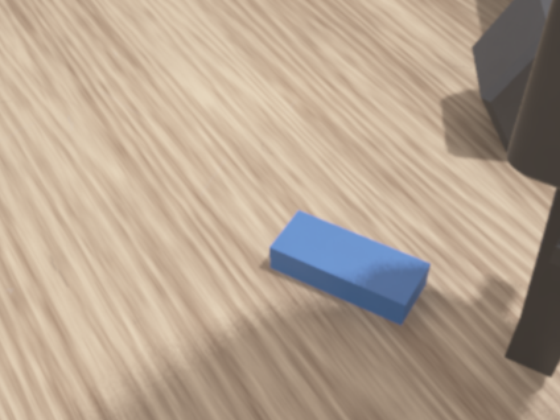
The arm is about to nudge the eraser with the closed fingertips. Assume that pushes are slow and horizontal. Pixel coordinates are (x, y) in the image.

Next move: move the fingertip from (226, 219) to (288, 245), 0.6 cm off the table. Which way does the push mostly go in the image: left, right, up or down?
right

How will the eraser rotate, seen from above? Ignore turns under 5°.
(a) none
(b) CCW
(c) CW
a
